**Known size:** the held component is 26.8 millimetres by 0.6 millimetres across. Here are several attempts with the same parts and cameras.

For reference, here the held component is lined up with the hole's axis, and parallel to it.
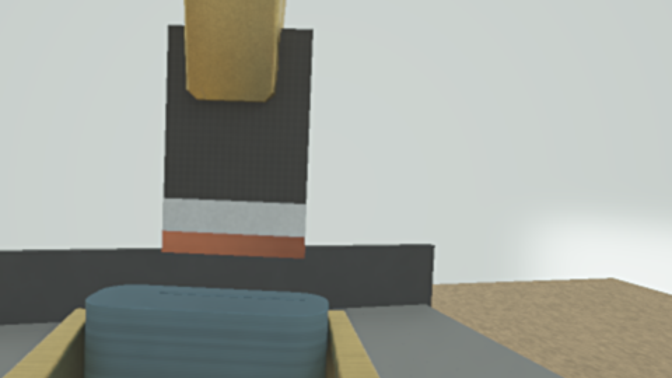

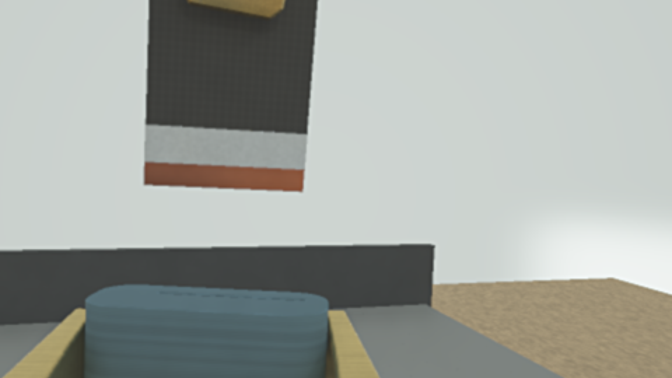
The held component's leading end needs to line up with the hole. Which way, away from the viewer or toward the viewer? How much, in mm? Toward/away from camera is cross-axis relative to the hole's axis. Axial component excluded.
away, 10.0 mm
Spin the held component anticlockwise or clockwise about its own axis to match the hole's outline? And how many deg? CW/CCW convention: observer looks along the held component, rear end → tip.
clockwise, 13 deg
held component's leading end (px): (225, 188)

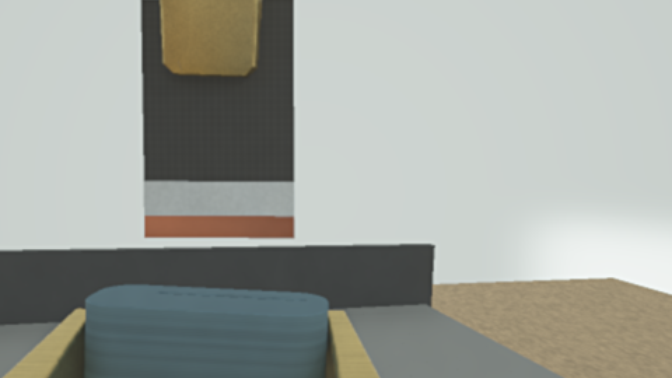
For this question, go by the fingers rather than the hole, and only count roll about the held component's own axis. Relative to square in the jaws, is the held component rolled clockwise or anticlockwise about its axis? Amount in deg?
0 deg
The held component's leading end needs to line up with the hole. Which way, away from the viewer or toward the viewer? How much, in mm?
away, 5.1 mm
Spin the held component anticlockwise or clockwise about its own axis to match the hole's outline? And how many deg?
0 deg
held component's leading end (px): (219, 237)
